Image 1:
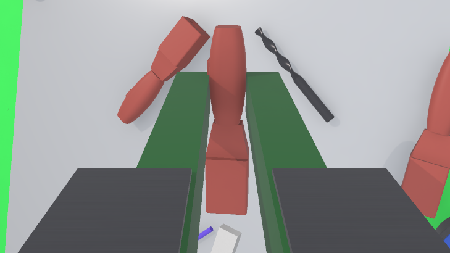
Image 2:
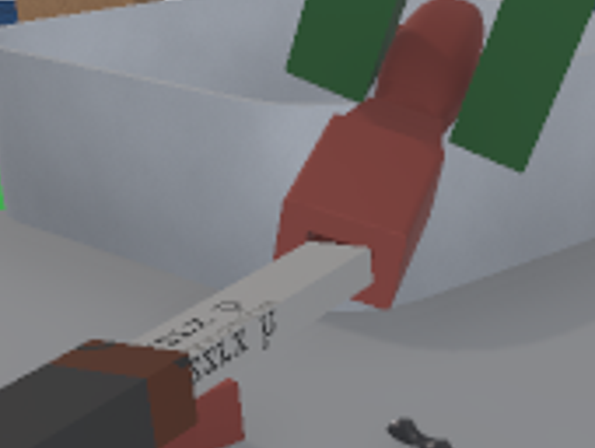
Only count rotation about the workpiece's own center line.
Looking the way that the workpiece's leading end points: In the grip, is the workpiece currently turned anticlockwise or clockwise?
clockwise
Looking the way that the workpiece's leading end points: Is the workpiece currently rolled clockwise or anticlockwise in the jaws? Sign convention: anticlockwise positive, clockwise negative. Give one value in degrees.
-6
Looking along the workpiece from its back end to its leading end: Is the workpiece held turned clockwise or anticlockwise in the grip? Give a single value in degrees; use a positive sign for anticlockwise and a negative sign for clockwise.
-6
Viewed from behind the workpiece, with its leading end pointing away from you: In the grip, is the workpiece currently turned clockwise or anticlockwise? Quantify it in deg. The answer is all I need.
clockwise, 6 degrees
